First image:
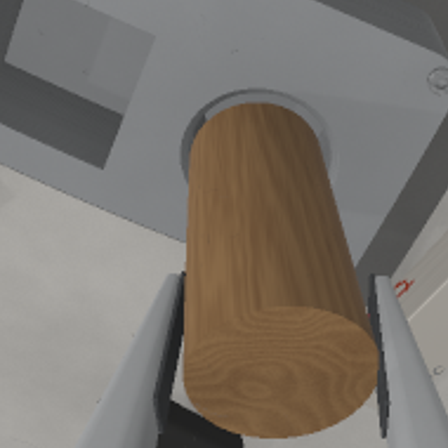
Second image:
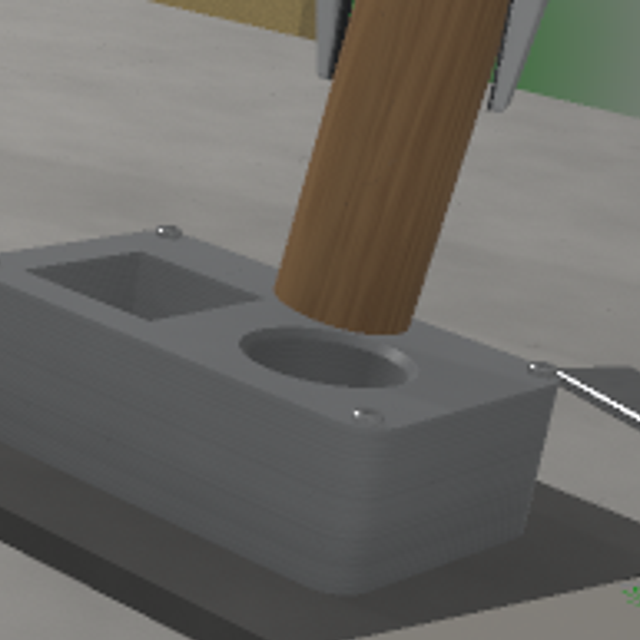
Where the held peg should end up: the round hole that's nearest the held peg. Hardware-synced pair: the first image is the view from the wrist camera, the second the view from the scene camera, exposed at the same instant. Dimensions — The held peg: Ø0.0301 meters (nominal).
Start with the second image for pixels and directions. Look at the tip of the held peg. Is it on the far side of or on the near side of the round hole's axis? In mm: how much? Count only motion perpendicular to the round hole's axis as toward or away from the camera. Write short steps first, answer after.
The second image: tip at [341, 306], round hole at [328, 356]
The first image: tip at [255, 161], round hole at [259, 160]
Let g be the gap along the axis, d the offset away from the second image's camera, and s the offset to the right in the second image
s ≈ 0.9 mm
In the second image it looks 10.6 mm out along the axis: 0.96 g + 0.29 d = 10.6
In the first image it looks 0.2 mm out along the axis: 0.5 g - 0.82 d - 0.27 s = 0.2
Solving: g = 9.5 mm, d = 5.2 mm
Answer: far side, 5.2 mm

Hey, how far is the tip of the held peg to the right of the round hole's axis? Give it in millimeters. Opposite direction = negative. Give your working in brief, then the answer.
Tip at [341, 306], round hole at [328, 356]
Gap along the axis ≈ 9.5 mm
Pushed straight in, it lands at [334, 349]
Its miss has a component of 4.0 px right
Scale that way ≈ 4.7 px/mm
Offset = 4.0 / 4.7 = 0.9 mm
Answer: +0.9

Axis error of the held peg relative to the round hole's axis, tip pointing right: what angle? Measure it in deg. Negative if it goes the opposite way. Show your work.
Tip at [341, 306]
50 mm back along its center line: [413, 69]
If it were straight, that would be at [386, 62]
The difference has a component of 28.4 px right
At about 5.01 px/mm, that's 28.4 / 5.01 = 5.7 mm
Its tail end leans asin(5.7 / 50) = 7° that way, so its tip points left
Answer: -7

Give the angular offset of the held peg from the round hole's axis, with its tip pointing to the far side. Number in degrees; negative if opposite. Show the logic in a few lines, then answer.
If it were straight, the held peg would be seen about 75° from end-on
It's seen about 73° from end-on
Its tail end leans 75 - 73 = 2° to the near side, so its tip points to the far side
Answer: +2

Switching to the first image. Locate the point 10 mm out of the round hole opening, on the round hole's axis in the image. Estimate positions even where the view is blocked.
[256, 182]

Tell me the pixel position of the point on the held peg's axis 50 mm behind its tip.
[272, 303]

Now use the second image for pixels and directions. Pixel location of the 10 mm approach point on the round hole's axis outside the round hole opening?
[337, 310]

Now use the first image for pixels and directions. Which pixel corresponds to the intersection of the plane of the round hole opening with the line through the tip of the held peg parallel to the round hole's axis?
[258, 141]

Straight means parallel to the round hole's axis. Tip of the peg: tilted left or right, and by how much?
Left by 7°
